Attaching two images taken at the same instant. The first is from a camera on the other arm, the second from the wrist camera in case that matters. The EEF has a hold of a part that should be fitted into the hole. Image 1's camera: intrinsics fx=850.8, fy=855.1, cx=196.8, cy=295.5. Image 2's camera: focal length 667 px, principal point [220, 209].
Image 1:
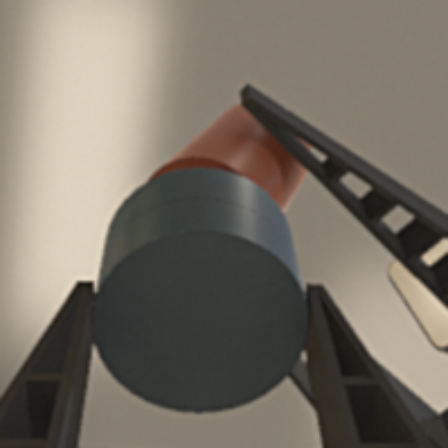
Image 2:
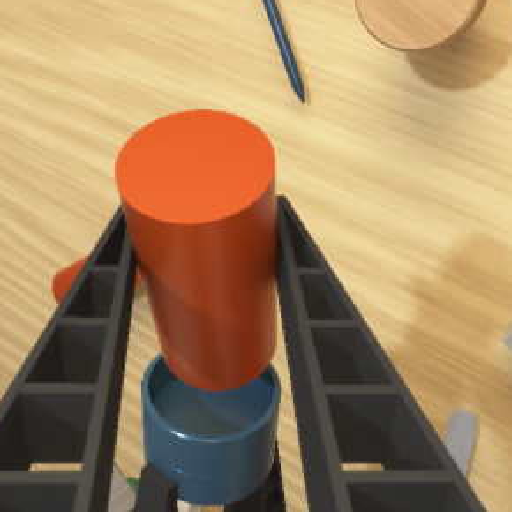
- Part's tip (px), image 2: [218, 336]
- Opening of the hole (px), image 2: [211, 383]
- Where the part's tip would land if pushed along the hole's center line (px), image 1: [200, 265]
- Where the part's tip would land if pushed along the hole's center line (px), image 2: [216, 388]
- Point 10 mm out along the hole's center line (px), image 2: [212, 353]
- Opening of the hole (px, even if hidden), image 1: [198, 255]
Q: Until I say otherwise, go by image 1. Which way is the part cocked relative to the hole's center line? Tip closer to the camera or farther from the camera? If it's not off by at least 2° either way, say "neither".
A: Closer
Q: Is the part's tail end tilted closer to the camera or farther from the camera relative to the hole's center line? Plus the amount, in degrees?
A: 7.4° farther
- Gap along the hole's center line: 17.0 mm
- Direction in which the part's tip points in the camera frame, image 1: [-0.27, 0.40, -0.88]
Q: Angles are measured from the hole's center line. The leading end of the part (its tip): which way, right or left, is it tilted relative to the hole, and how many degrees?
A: Left, 16.0°
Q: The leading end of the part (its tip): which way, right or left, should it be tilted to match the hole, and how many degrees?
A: Right, 16.0°
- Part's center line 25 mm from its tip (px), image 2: [209, 273]
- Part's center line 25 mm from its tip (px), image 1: [229, 187]
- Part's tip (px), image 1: [200, 223]
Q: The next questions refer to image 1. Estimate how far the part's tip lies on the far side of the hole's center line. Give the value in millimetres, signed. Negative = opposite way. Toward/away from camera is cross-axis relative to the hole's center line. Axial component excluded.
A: 2.0
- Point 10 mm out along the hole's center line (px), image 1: [198, 230]
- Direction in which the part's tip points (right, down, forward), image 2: [0.07, 0.66, 0.75]
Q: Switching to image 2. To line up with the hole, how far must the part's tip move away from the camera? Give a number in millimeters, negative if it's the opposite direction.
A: 1.6
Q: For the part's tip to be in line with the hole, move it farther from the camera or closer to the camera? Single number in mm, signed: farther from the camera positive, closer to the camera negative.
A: 1.6
